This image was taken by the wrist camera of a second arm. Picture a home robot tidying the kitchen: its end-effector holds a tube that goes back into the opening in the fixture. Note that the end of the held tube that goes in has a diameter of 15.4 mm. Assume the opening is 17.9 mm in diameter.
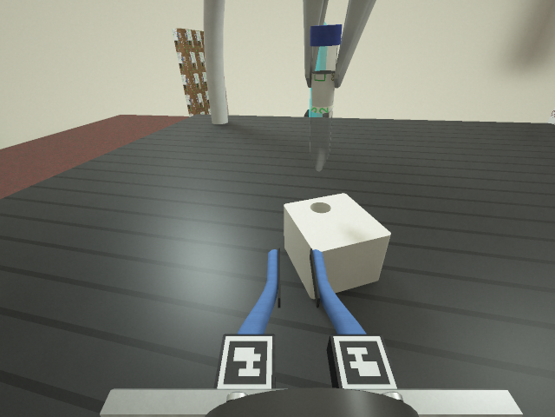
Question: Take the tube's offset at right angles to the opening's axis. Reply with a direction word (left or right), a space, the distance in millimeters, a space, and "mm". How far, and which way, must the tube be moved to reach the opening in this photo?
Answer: right 3.9 mm

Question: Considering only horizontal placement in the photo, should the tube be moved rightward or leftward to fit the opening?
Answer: It should be moved rightward.

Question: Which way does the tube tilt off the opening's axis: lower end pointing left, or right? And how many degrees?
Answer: right, 0.7°

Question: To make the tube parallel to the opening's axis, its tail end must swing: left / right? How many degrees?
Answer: right, 0.7°

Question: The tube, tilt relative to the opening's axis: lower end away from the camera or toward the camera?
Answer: away

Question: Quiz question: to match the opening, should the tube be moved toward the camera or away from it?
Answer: Toward it

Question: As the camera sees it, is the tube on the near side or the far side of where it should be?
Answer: the far side

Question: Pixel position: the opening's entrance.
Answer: (320, 207)

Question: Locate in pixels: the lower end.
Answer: (318, 170)

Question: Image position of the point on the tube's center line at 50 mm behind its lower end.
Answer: (321, 105)

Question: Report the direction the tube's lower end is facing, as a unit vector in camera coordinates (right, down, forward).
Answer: [0.05, 0.81, 0.59]

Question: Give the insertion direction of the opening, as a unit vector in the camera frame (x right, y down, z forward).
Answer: [0.02, 0.85, 0.53]

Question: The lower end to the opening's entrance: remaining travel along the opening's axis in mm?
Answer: 33.2 mm

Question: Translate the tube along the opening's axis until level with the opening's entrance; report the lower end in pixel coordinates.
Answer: (316, 205)

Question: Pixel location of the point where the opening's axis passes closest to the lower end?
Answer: (323, 172)
